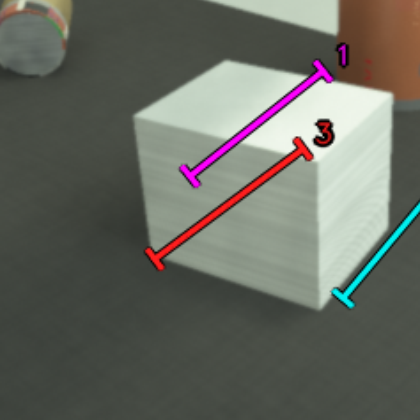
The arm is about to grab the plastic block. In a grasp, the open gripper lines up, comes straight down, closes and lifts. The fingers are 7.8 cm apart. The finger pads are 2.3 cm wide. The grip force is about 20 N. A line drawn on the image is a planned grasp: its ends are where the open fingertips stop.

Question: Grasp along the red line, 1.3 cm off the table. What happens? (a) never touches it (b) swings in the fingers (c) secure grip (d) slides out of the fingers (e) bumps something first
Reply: c
